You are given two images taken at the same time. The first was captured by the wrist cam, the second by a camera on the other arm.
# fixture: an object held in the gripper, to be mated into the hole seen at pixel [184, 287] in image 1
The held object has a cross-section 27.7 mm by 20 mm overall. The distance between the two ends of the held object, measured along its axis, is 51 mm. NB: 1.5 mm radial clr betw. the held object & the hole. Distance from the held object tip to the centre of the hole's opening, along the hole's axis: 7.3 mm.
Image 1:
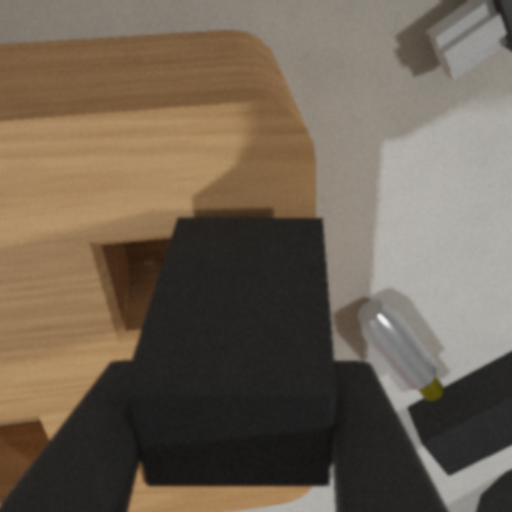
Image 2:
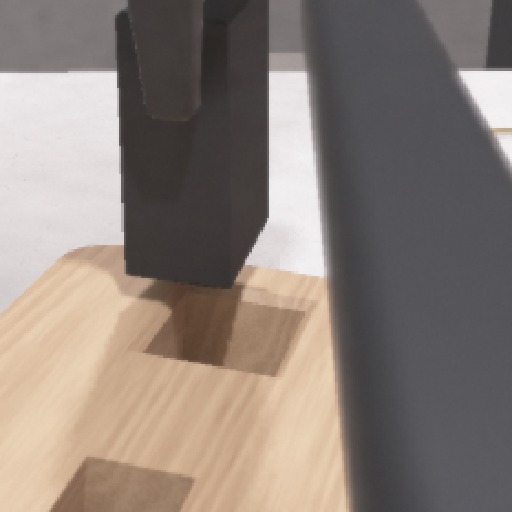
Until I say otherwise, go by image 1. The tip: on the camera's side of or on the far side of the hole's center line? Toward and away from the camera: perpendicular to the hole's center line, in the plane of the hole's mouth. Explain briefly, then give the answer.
Image 1: tip at (252, 261), hole at (184, 287)
Image 2: tip at (199, 248), hole at (227, 324)
Let g be the gap along the axis, d the offset away from image 1's camera, and s the offset to the right in image 1
s ≈ 14.8 mm
In image 1 it looks -5.0 mm out along the axis: 0.56 g + 0.82 d - 0.08 s = -5.0
In image 2 it looks 13.3 mm out along the axis: 0.92 g - 0.09 d + 0.39 s = 13.3
Solving: g = 7.2 mm, d = -9.6 mm
Final answer: Camera's side
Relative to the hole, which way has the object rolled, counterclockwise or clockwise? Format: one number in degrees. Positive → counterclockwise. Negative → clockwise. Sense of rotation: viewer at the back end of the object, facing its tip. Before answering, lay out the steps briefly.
Across its tip, its midline runs from (188, 260) to (317, 261)
Matched to the hole, that would run from (188, 262) to (317, 259)
So it's rolled about 2° clockwise
Final answer: -2
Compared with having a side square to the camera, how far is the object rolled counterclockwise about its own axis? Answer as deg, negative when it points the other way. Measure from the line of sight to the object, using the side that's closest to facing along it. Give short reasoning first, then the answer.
Across its tip, its midline runs from (188, 260) to (317, 261)
Square to the camera, that would run from (187, 253) to (316, 268)
So it's rolled about 7° counterclockwise
Final answer: 7
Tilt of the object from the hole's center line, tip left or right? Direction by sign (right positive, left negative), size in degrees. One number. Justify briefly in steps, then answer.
Tip at (252, 261)
50 mm back along its center line: (234, 441)
If it were straight, that would be at (290, 448)
The difference has a component of 54.6 px left
At about 7.07 px/mm, that's 54.6 / 7.07 = 7.7 mm
Its back end leans asin(7.7 / 50) = 9° that way, so its tip points right
Final answer: 9
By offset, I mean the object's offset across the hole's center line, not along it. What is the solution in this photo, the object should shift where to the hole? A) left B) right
A
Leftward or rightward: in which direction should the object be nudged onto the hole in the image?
Leftward
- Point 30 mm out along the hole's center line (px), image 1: (189, 380)
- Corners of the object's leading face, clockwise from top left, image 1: (183, 218), (318, 219), (316, 299), (192, 299)
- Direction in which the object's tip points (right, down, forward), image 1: [-0.01, -0.65, 0.76]
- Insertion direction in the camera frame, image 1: [-0.17, -0.67, 0.72]
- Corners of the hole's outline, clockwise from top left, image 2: (187, 282), (306, 302), (273, 372), (139, 347)
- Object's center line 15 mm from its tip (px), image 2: (198, 175)
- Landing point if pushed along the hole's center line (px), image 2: (197, 285)
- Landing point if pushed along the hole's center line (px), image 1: (249, 242)
